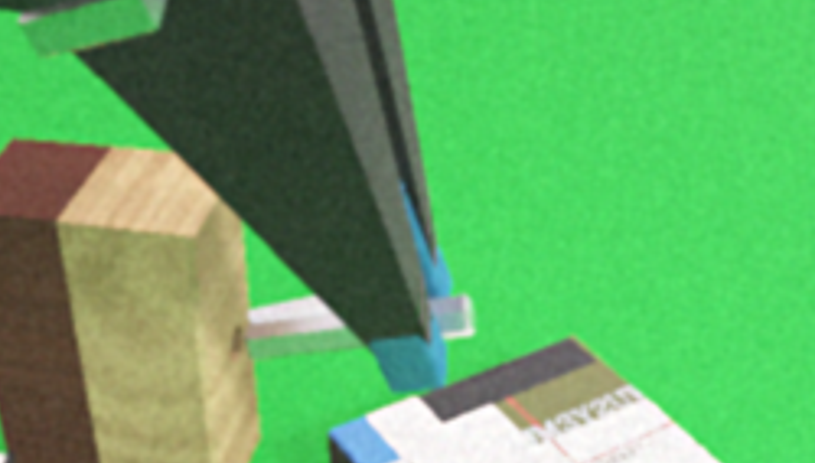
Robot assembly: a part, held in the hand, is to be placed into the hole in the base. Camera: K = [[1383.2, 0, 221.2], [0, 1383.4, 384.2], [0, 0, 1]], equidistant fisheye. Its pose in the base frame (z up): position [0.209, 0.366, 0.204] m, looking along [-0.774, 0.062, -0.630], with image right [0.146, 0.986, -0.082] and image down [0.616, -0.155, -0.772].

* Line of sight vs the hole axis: 73°
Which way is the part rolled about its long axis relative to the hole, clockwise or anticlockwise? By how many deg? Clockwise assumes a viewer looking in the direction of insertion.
Unclear from this view: probably between 2° clockwise and 36° anticlockwise. I'd look again from closer, or from another side.
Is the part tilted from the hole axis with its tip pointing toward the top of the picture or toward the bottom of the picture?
Down
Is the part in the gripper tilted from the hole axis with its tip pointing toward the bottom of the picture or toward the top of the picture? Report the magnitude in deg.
Down, 14°
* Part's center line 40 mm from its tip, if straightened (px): [454, 371]
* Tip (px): [251, 343]
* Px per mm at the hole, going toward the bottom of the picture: 5.1
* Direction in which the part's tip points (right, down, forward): [-0.92, 0.11, 0.38]
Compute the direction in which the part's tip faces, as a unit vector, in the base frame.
[-0.36, -0.90, -0.25]
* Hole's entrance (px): [236, 344]
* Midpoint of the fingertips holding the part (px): [421, 333]
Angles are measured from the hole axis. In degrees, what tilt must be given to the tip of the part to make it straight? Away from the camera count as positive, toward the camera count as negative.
-5°
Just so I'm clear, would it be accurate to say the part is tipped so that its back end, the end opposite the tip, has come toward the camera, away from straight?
Yes
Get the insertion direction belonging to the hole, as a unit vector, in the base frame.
[-0.45, -0.89, 0.00]
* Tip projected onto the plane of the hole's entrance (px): [236, 341]
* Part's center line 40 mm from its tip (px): [451, 316]
